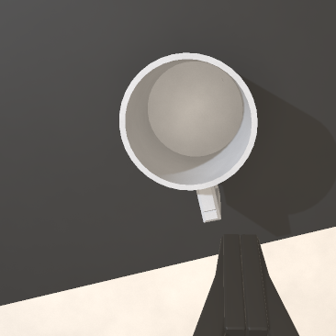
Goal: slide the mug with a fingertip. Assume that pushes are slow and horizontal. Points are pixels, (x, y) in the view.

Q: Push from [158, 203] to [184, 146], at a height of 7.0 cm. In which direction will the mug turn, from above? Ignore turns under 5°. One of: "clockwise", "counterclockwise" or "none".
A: none

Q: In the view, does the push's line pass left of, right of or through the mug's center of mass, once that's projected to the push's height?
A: Through it

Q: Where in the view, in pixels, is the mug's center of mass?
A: [194, 122]

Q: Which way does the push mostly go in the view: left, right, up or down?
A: up
